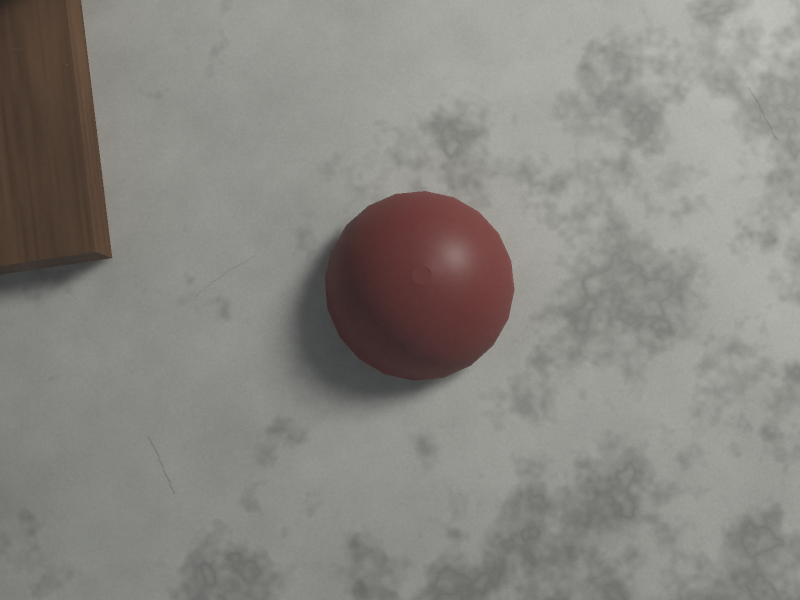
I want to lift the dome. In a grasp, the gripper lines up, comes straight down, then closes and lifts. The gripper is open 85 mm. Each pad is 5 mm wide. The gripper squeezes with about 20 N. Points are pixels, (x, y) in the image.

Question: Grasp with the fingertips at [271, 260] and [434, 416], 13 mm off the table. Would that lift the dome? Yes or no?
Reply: No
